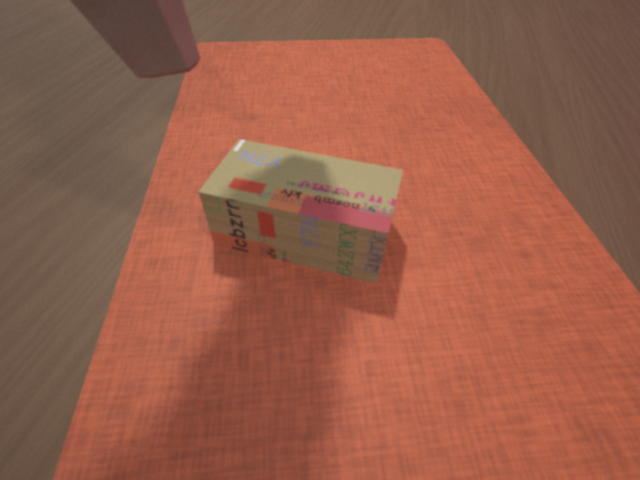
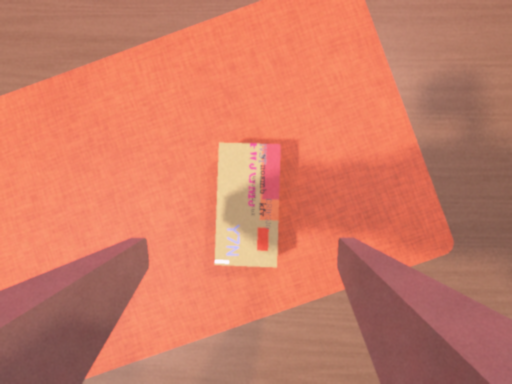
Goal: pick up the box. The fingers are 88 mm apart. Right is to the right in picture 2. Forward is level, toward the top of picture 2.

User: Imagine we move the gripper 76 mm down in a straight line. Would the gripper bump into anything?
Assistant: No.
